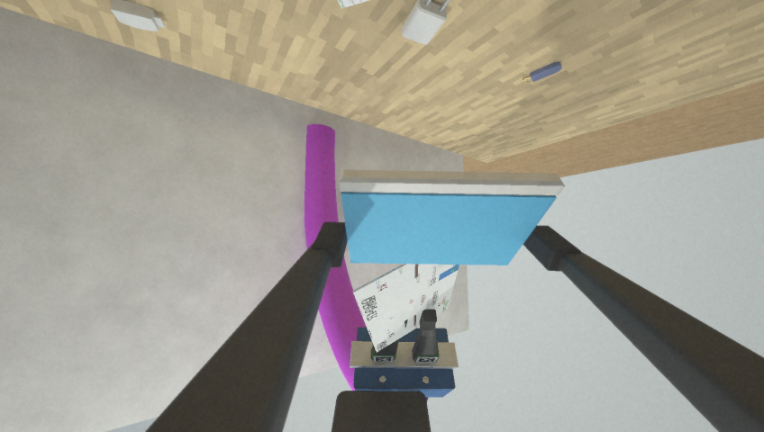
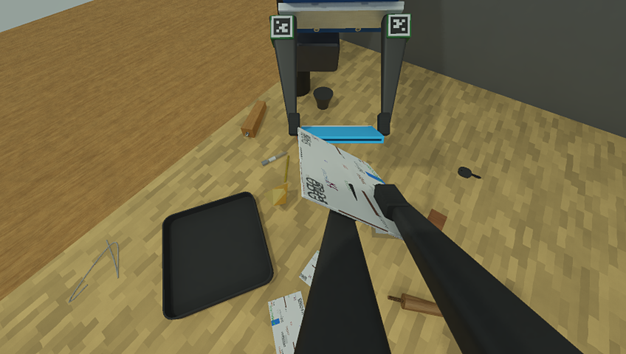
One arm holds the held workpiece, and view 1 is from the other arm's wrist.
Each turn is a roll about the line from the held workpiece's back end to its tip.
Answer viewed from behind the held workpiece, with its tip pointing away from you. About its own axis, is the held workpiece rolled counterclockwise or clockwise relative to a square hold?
clockwise

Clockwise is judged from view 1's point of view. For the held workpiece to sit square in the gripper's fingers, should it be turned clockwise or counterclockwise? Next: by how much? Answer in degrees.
29° clockwise

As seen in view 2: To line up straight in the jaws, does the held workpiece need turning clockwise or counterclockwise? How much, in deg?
29° counterclockwise

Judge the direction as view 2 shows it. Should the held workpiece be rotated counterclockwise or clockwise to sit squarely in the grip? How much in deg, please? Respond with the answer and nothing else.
29° counterclockwise
